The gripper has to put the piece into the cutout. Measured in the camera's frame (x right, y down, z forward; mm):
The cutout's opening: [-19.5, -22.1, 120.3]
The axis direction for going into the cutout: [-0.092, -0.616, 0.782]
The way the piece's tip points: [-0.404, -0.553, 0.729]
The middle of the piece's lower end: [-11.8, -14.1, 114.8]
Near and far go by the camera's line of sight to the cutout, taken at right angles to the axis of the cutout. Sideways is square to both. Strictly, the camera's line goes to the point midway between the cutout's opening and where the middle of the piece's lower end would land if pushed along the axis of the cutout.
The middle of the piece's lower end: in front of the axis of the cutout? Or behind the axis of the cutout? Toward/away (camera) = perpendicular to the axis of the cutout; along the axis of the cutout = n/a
behind
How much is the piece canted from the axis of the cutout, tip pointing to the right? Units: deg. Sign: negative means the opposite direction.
-18
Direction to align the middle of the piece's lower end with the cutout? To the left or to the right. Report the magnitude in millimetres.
left, 7.0 mm
